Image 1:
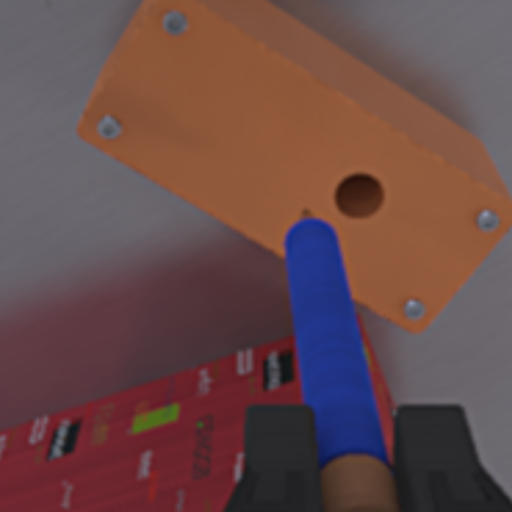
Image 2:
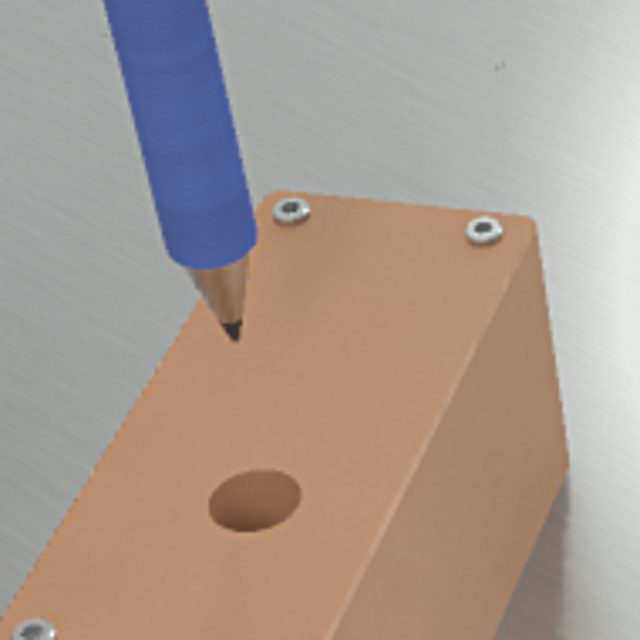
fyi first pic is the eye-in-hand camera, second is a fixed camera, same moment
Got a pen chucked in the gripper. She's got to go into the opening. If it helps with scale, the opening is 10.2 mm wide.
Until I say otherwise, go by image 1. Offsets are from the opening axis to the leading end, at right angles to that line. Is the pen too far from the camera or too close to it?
Too close to the camera, by 5 mm.
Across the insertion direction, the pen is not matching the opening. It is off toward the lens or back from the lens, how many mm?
Toward the lens, 5 mm.
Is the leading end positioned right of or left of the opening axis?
left
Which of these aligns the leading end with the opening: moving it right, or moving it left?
right
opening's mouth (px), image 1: (359, 196)
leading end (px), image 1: (305, 211)
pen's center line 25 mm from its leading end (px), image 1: (316, 272)
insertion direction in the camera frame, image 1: [0.00, -0.43, 0.90]
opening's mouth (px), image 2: (254, 500)
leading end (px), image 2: (235, 339)
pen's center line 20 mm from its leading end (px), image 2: (200, 192)
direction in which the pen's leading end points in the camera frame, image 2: [0.05, 0.71, 0.70]
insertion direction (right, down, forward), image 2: [0.06, 0.73, 0.68]
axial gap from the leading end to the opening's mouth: 13 mm
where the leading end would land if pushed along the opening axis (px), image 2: (257, 430)
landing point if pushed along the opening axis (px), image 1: (302, 184)
